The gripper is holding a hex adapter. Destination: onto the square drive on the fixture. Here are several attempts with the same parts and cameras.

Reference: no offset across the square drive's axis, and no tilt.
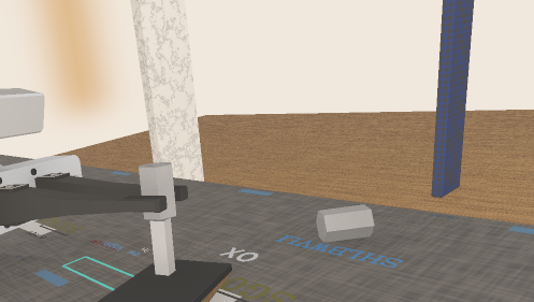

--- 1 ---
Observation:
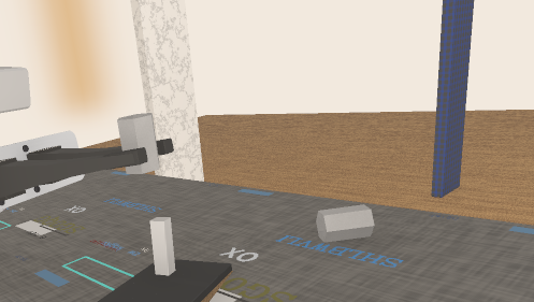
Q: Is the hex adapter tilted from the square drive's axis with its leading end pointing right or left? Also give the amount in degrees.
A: Right, 3°
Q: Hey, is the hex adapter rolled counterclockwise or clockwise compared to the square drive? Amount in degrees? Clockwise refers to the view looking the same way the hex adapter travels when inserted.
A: Clockwise, 4°
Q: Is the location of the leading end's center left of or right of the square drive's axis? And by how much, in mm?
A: Left, 7 mm
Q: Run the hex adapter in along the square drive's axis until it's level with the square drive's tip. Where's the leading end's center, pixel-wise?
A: (148, 221)

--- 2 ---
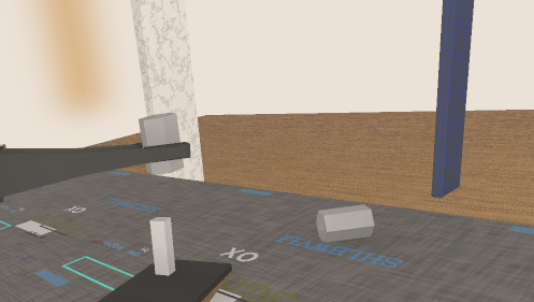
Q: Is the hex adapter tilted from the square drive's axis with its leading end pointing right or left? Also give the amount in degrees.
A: Right, 4°
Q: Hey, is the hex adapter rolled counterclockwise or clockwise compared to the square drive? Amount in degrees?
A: Counterclockwise, 14°
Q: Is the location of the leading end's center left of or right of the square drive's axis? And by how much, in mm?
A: Right, 6 mm
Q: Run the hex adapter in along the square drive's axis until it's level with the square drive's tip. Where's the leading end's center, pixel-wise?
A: (170, 219)

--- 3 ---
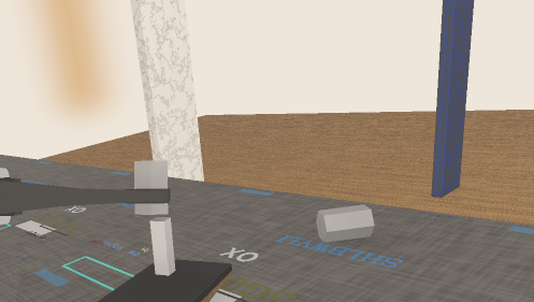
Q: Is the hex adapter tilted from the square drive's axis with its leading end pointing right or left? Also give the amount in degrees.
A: Left, 5°
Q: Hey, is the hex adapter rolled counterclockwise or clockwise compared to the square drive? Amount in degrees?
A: Clockwise, 1°
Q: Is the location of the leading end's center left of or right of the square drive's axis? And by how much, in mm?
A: Left, 5 mm
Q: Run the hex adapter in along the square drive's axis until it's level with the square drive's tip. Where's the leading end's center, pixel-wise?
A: (152, 221)

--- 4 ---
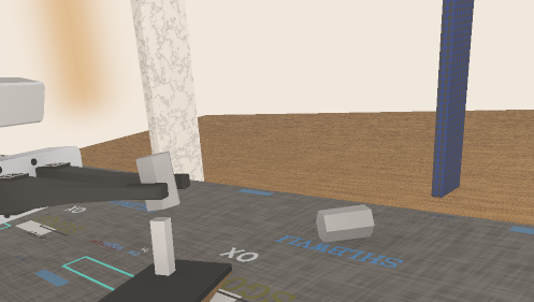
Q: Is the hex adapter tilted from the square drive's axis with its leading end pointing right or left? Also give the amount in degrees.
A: Right, 7°
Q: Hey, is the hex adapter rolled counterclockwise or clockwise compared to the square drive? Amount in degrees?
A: Clockwise, 5°
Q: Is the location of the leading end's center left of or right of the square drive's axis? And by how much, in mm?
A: Right, 3 mm
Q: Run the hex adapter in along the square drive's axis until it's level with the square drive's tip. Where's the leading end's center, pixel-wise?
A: (165, 219)

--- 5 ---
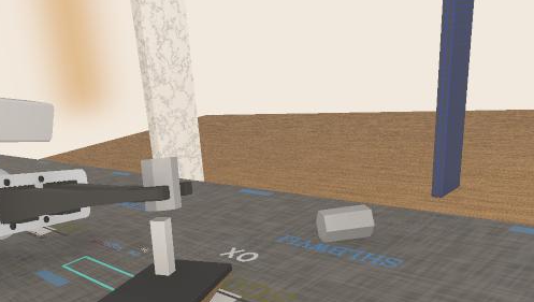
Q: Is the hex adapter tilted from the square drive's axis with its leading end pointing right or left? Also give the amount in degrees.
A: 0°
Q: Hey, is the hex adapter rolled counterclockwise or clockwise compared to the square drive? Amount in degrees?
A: Clockwise, 24°
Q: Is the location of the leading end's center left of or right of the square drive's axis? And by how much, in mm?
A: Right, 3 mm
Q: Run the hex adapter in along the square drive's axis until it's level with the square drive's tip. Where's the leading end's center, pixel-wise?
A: (164, 216)

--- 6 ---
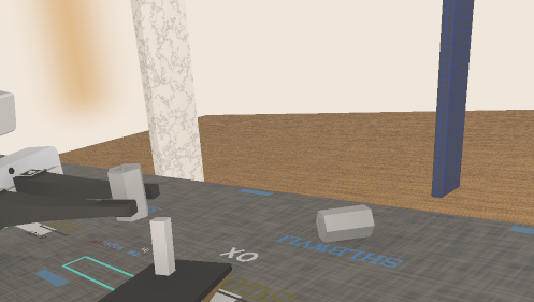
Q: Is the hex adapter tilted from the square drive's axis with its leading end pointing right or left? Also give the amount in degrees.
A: Right, 4°
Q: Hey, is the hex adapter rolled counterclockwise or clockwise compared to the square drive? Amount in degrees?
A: Clockwise, 4°
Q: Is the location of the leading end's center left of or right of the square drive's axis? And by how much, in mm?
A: Left, 16 mm
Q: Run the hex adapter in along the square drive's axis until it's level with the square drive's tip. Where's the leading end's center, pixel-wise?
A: (133, 217)

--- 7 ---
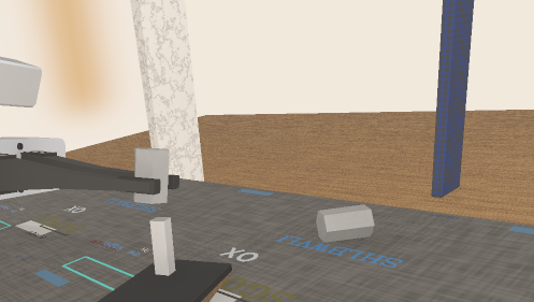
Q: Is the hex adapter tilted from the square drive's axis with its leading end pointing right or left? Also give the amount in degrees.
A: Left, 8°
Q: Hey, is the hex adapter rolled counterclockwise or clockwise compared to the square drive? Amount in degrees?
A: Counterclockwise, 4°
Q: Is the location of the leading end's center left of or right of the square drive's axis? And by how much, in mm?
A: Left, 5 mm
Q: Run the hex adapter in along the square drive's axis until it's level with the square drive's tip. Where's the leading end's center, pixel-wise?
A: (151, 220)
